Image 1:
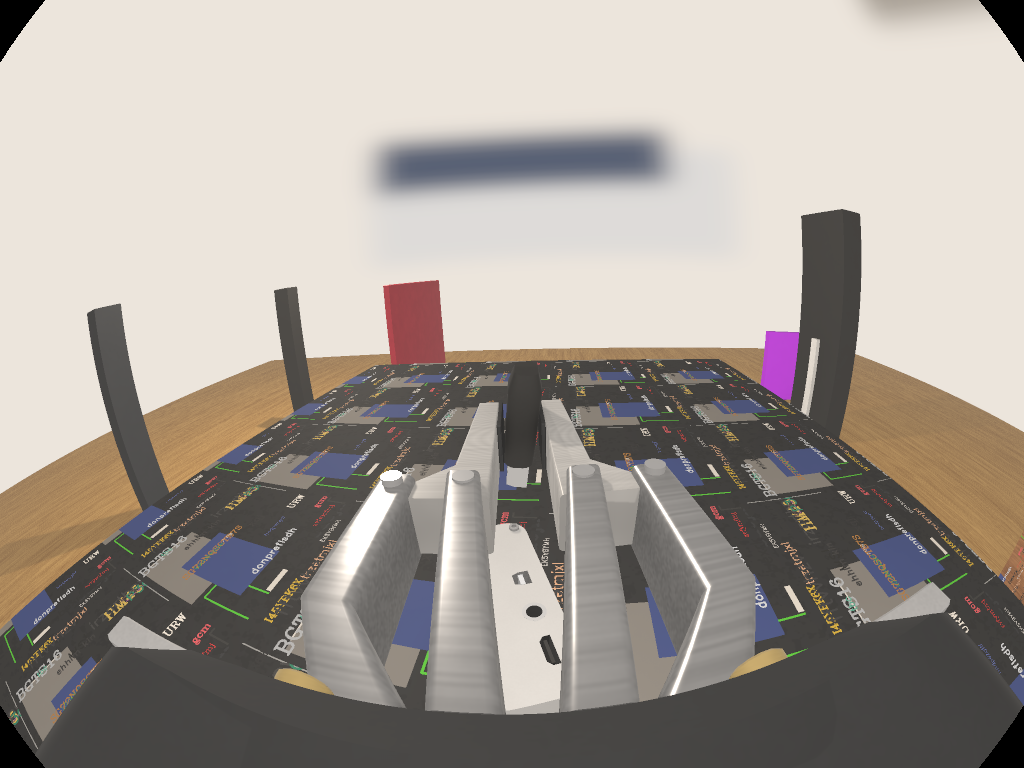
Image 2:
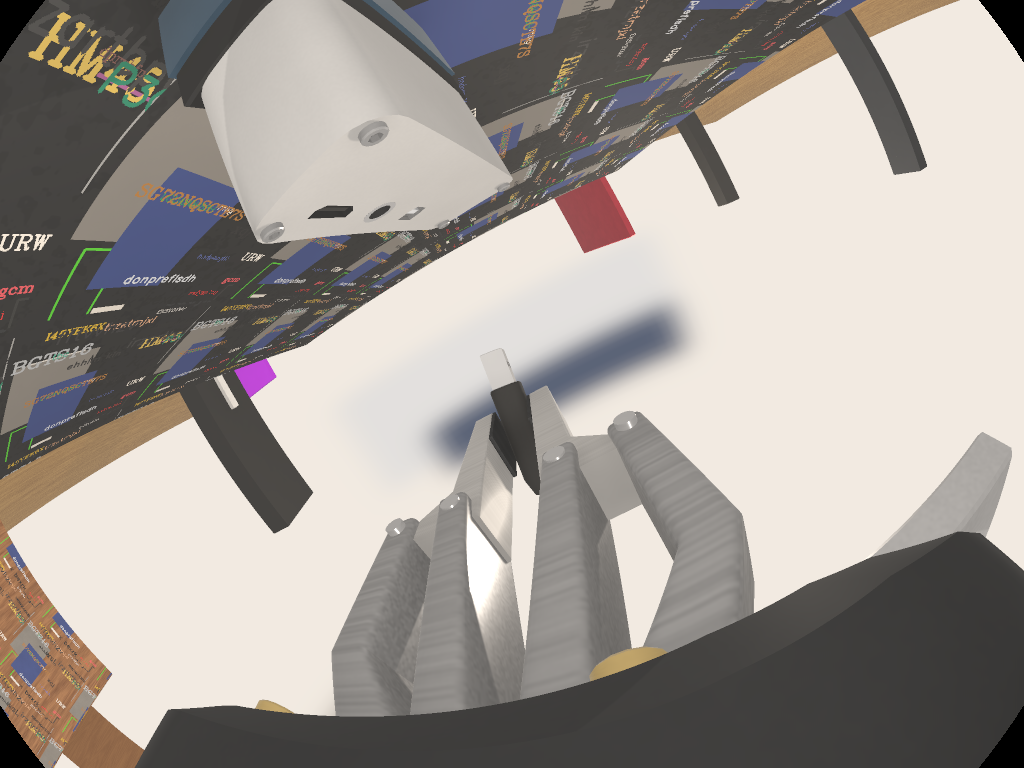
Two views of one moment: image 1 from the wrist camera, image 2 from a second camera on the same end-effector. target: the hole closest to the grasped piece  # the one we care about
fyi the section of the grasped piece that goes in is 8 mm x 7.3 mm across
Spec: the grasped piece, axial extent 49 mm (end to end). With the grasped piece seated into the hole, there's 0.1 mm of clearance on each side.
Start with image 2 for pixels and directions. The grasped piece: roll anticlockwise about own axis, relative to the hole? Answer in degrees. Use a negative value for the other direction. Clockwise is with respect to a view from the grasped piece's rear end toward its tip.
-13
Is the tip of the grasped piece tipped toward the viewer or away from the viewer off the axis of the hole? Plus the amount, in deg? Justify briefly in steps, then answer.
If it were straight, the grasped piece would be seen about 99° from end-on
It's seen about 81° from end-on
Its rear end leans 99 - 81 = 18° toward the viewer, so its tip points away from the viewer
Answer: Away, 18°
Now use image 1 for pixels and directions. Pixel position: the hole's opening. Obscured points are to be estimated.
(521, 578)
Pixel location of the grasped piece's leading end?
(516, 479)
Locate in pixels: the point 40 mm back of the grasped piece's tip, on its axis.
(524, 392)
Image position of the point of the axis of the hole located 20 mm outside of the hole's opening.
(519, 545)
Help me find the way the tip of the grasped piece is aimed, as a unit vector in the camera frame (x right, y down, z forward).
[-0.05, 0.82, 0.57]
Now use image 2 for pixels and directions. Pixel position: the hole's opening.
(412, 213)
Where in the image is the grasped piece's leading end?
(492, 352)
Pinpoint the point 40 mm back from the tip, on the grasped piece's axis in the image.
(536, 465)
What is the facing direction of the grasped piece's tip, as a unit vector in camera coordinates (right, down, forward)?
[-0.36, -0.93, 0.05]
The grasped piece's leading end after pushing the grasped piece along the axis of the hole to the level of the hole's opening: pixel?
(412, 213)
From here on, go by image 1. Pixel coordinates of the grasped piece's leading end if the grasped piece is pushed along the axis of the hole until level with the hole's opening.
(521, 578)
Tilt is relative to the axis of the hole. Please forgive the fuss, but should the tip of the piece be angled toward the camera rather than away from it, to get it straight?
Yes
